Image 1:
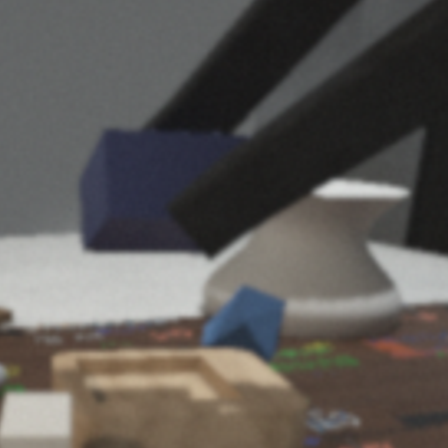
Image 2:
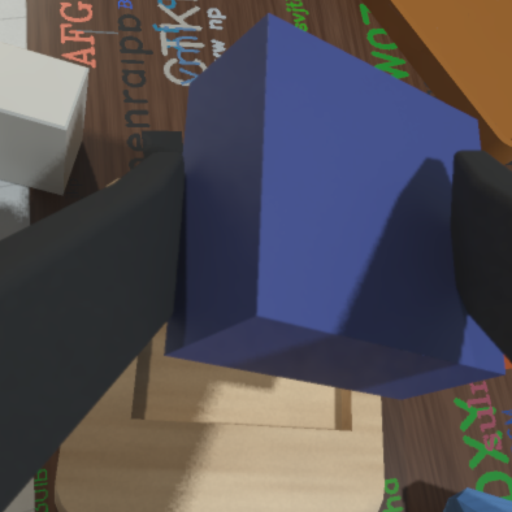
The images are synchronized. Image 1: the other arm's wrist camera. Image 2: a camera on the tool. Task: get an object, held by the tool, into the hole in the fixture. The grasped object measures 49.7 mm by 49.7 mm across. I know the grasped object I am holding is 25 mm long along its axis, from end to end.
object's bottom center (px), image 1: [168, 238]
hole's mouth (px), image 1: [153, 376]
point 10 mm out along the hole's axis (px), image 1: [155, 349]
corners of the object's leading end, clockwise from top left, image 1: [107, 217], [267, 221], [216, 254], [81, 252]
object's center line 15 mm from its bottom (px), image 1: [166, 190]
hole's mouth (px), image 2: [250, 316]
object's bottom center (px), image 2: [297, 244]
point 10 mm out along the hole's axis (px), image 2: [260, 303]
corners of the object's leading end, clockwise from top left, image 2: [189, 83], [389, 167], [400, 399], [163, 355]
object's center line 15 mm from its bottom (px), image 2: [350, 217]
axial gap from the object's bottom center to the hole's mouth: 48 mm
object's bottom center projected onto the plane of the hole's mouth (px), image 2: [239, 323]
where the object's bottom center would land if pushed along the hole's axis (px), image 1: [160, 378]
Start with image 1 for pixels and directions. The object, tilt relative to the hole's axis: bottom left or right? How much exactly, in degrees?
5° right
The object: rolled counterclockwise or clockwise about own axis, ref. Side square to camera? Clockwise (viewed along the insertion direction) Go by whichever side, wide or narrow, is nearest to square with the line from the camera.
counterclockwise
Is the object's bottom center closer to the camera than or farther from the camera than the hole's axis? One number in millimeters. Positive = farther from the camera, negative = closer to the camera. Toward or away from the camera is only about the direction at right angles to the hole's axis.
-2
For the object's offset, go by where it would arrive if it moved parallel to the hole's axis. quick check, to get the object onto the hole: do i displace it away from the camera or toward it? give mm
away from the camera, 2 mm
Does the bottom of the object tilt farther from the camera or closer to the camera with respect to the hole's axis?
closer
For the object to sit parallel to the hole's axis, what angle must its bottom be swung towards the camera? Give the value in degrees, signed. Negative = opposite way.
-20
